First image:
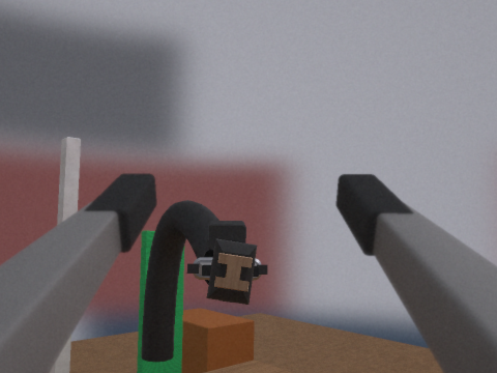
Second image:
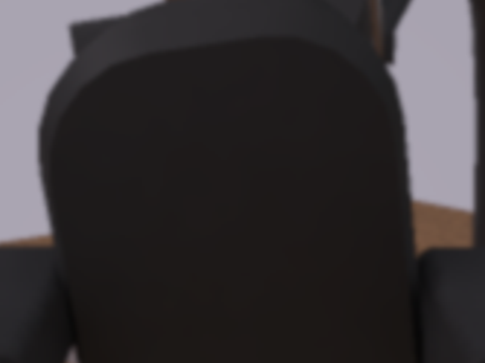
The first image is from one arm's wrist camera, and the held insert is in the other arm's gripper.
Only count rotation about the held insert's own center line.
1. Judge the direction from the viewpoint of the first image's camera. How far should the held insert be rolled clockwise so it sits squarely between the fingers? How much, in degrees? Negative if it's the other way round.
-8
